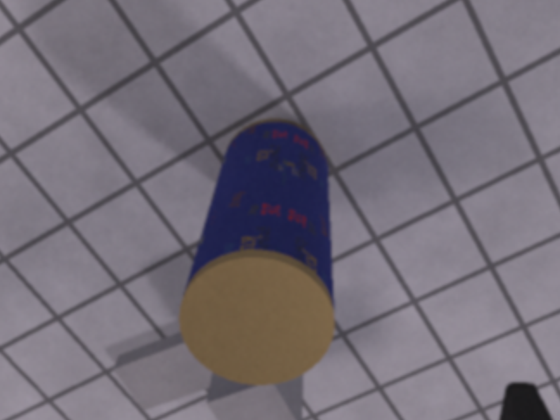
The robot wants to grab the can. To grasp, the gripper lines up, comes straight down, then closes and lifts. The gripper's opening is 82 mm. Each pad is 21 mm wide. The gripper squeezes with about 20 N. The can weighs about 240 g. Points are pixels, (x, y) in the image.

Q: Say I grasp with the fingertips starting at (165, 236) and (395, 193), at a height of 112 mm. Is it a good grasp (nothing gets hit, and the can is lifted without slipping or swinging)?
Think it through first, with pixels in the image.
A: Way in: clear.
The fingers overlap it by 22 mm from their tips.
They only catch its edge, so the first finger pushes it aside.
Answer: No
